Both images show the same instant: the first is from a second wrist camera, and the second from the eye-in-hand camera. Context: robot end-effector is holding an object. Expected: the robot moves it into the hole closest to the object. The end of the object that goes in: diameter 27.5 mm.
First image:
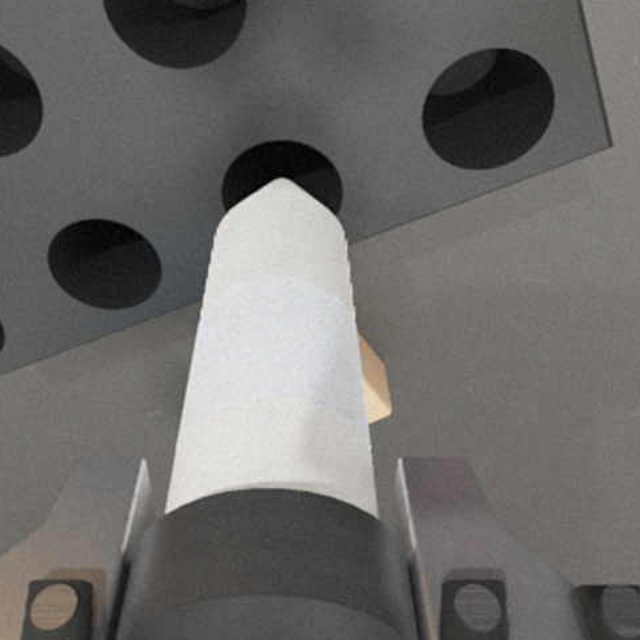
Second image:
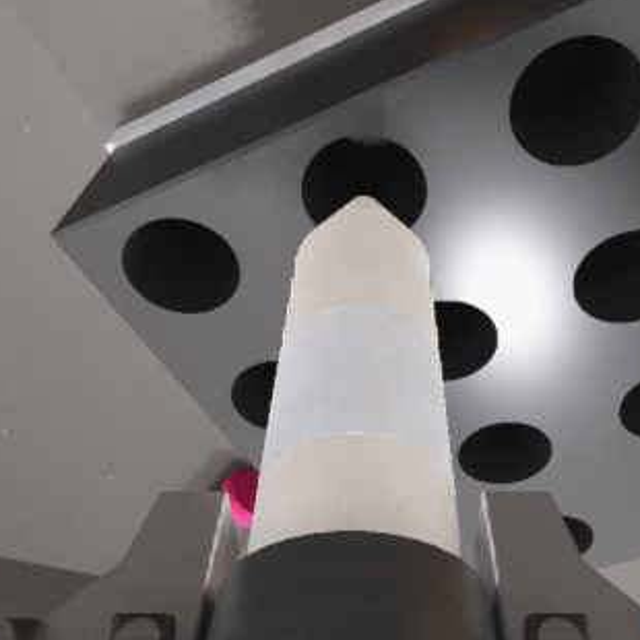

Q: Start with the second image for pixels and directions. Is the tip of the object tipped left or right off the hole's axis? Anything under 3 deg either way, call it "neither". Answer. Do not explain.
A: neither

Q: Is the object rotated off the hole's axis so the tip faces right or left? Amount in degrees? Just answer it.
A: 0 deg

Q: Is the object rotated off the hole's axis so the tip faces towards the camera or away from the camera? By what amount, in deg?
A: Towards, 1 deg

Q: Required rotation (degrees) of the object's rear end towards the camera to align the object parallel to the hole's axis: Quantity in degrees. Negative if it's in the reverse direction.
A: 1

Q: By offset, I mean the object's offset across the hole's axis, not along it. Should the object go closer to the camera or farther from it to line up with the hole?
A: Closer

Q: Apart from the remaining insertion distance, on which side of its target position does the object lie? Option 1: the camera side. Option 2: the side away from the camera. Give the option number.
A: 2

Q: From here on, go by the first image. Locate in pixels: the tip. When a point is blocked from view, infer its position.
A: [282, 191]

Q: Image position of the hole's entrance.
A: [282, 195]

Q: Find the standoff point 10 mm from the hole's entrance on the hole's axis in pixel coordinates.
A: [281, 216]

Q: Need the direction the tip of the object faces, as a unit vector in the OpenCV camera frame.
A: [0.00, -0.54, 0.84]

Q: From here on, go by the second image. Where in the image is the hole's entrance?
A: [364, 192]

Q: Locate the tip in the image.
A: [363, 208]

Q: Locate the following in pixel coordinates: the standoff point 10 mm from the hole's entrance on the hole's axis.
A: [363, 214]

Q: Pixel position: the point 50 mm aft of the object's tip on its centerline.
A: [359, 355]

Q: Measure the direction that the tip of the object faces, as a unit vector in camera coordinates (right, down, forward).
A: [0.00, -0.58, 0.81]

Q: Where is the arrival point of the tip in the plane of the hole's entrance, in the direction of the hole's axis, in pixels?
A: [364, 202]

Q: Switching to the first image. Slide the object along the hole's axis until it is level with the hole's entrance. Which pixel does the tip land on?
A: [282, 185]

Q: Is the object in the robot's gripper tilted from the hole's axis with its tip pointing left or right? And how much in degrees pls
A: 0 deg
